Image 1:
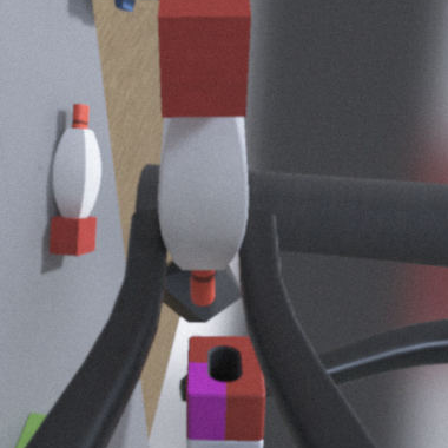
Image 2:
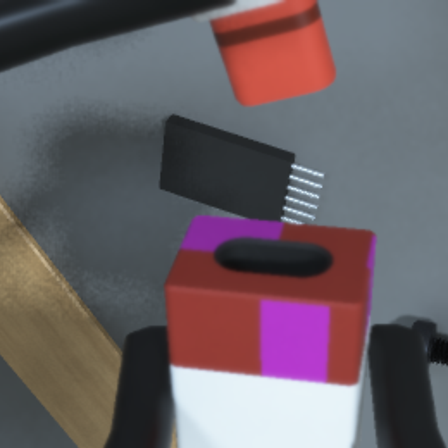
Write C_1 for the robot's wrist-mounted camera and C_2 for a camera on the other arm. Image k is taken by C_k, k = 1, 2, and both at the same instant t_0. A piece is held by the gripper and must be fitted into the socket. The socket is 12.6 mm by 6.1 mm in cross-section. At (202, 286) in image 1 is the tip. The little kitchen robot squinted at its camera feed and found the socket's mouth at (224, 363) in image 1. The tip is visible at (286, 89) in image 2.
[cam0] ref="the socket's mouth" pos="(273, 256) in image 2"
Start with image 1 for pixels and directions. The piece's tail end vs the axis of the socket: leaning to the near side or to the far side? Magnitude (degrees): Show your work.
If it were straight, the piece would be seen about 62° from end-on
It's seen about 44° from end-on
Its tail end leans 62 - 44 = 18° to the near side, so its tip points to the far side
So: 18° to the near side
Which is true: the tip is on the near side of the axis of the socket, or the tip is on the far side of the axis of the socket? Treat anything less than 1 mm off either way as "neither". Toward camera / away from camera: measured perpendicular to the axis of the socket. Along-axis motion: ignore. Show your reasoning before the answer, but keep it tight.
Image 1: tip at (202, 286), socket at (224, 363)
Image 2: tip at (286, 89), socket at (273, 256)
Let g be the gap along the axis, d the offset away from image 1's camera, and s the offset to the right in image 1
s ≈ -4.8 mm
In image 1 it looks 14.8 mm out along the axis: 0.83 g + 0.56 d + 0.01 s = 14.8
In image 2 it looks 1.4 mm across the axis (right is positive): 0.98 d - 0.19 s = 1.4
Solving: g = 17.6 mm, d = 0.5 mm
So: neither
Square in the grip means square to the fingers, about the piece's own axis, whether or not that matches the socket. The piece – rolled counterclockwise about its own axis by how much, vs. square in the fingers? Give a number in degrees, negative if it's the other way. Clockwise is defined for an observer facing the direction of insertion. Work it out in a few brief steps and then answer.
Across its tip, its midline runs from (191, 286) to (213, 286)
Square in the fingers, that would run from (191, 286) to (213, 286)
So it's rolled about 0°
So: 0
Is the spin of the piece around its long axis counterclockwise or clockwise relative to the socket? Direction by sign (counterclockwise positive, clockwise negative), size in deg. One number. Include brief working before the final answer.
Across its tip, its midline runs from (191, 286) to (213, 286)
Matched to the socket, that would run from (191, 286) to (213, 286)
So it's rolled about 0°
So: 0
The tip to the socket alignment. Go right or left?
Right
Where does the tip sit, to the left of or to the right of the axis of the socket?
Left
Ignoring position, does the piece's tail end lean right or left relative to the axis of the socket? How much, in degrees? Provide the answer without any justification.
0°
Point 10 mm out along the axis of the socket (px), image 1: (225, 321)
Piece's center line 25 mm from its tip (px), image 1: (203, 186)
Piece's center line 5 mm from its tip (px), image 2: (272, 44)
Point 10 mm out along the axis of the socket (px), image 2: (273, 177)
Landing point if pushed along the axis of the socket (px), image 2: (285, 234)
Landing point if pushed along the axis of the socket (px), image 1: (201, 361)
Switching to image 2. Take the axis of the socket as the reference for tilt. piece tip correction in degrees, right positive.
-17
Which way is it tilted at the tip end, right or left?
right
